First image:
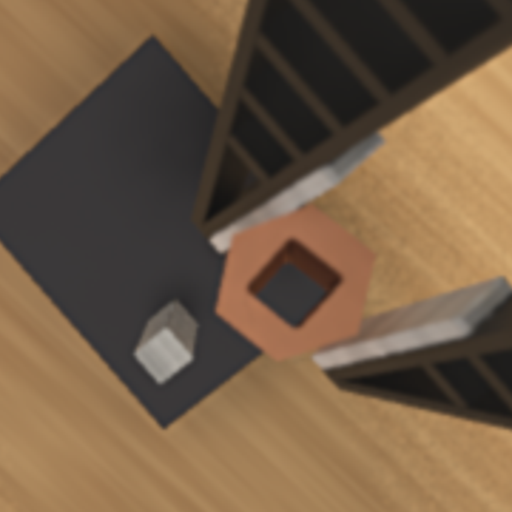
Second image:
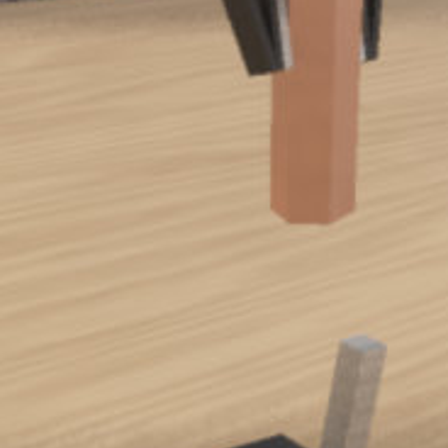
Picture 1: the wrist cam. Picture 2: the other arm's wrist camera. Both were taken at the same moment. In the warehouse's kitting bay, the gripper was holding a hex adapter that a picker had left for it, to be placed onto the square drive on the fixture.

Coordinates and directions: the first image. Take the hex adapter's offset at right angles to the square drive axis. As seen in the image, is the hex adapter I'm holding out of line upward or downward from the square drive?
upward
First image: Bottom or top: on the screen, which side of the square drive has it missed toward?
top
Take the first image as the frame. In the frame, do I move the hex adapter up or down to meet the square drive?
down
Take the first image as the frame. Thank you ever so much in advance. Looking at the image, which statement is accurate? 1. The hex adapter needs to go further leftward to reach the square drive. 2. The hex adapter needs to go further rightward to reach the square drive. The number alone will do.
1
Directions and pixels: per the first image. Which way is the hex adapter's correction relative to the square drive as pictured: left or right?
Left
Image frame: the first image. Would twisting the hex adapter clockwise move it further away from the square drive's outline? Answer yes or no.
No
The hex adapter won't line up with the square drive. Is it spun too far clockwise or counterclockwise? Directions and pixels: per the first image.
It's spun 10° too far counterclockwise.
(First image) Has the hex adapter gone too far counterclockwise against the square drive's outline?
Yes
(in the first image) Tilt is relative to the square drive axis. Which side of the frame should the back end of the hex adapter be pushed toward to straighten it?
Right
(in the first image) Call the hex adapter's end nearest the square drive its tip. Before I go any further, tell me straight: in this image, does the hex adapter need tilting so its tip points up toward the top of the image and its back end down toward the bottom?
Yes
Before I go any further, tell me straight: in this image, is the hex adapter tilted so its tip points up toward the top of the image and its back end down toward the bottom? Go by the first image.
No
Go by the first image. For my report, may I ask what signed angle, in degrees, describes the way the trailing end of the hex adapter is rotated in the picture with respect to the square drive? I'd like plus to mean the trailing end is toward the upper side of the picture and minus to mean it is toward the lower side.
+8°
